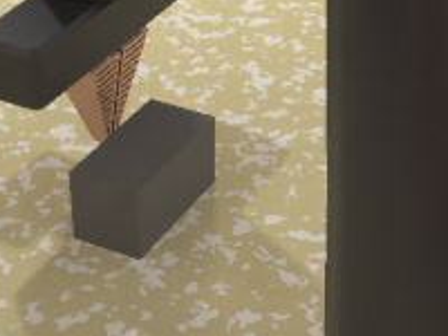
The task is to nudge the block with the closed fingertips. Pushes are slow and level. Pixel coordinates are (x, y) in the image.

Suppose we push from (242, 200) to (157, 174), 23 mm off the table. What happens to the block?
It slides along with almost no turn.

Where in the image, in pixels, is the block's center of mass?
(145, 176)

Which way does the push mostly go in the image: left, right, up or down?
left
